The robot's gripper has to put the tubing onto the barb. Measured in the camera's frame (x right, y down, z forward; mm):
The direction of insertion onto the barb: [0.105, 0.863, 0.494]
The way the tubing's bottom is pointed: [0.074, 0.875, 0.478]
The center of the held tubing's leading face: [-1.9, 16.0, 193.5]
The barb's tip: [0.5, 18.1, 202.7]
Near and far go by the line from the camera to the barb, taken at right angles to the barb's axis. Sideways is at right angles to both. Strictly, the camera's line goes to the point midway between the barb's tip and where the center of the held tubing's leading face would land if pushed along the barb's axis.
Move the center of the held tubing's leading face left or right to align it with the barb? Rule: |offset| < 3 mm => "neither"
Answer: neither

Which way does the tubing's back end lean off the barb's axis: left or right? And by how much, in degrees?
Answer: Right, 2°

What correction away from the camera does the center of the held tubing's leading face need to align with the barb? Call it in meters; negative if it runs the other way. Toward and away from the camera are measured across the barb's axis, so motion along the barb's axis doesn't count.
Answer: 0.0068

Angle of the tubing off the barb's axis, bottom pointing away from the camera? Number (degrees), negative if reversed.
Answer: -1
